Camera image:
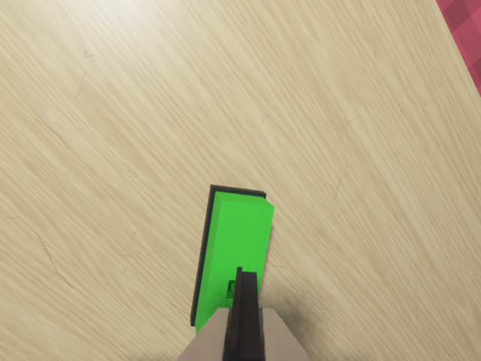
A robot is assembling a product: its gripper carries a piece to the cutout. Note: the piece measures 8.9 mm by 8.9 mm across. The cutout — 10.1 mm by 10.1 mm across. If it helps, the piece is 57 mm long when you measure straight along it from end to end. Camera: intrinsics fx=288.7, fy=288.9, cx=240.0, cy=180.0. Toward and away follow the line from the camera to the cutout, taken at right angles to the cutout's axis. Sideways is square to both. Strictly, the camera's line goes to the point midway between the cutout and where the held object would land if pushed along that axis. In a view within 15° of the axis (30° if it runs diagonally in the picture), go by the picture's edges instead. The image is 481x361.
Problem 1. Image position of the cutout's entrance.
(237, 289)
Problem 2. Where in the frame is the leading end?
(247, 275)
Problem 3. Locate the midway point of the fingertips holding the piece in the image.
(245, 312)
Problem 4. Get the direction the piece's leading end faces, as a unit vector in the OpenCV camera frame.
[0.04, -0.09, 1.00]
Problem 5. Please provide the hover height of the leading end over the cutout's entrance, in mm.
14.2 mm
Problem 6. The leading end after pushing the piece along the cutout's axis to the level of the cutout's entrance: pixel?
(240, 262)
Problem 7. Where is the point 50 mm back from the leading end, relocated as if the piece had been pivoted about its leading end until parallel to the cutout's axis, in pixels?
(287, 358)
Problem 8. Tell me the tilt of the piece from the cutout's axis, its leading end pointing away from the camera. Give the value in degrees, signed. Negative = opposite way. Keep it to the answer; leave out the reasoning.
+10
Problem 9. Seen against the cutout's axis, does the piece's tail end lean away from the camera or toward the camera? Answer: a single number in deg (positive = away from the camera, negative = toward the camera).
-10
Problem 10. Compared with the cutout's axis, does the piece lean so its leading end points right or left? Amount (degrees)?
Right, 12°
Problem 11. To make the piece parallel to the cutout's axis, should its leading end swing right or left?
Left
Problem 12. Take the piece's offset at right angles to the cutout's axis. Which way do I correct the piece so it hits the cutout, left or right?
left
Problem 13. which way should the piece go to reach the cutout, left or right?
left
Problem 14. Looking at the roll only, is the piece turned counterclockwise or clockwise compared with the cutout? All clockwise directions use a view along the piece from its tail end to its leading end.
Counterclockwise
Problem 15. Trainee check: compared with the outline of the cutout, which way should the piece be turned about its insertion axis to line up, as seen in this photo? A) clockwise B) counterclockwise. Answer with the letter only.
A
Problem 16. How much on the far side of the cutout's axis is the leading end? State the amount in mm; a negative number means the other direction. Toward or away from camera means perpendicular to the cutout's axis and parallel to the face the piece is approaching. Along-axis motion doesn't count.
-13.1
